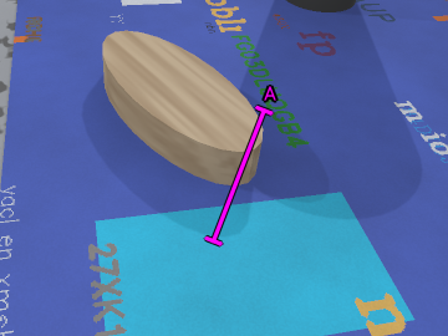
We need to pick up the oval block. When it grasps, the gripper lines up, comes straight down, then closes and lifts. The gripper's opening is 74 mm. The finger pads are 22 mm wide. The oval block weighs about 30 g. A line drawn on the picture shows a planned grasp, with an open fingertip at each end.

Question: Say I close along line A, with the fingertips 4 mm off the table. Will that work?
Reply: No
